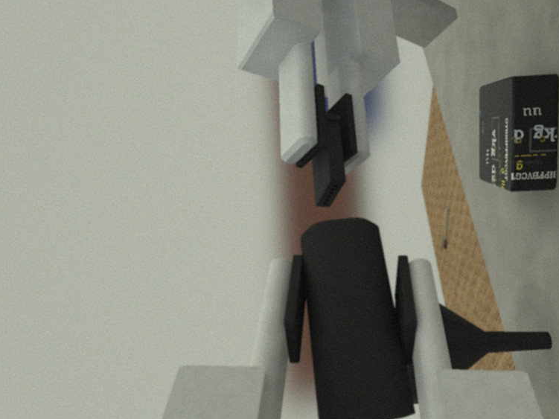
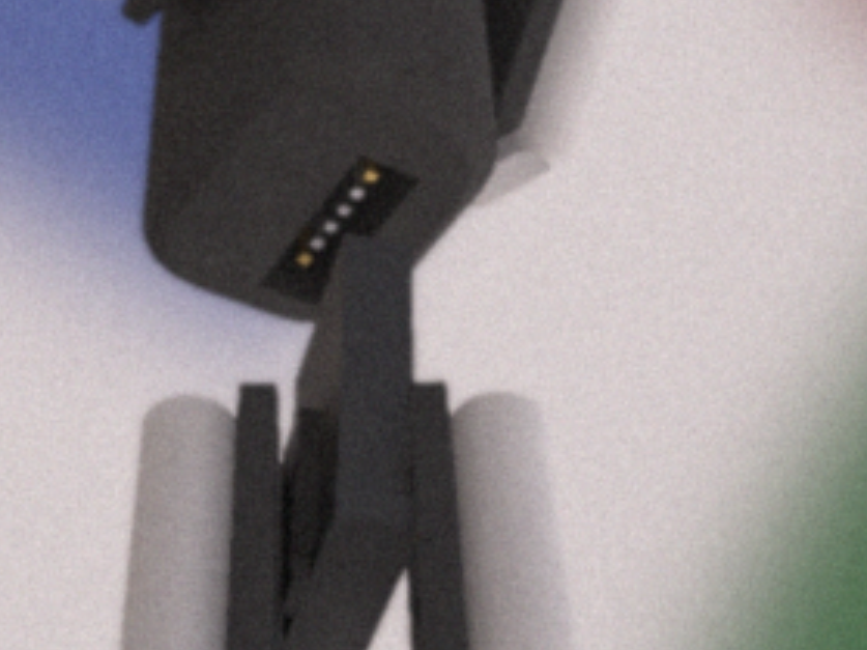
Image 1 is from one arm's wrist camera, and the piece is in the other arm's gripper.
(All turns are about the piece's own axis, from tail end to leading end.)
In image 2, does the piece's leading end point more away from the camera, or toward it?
Away
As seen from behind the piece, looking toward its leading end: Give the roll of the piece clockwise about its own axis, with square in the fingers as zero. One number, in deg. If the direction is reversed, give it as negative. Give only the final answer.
14
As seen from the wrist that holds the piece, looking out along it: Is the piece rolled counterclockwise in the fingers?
No
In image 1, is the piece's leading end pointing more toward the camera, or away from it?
Toward
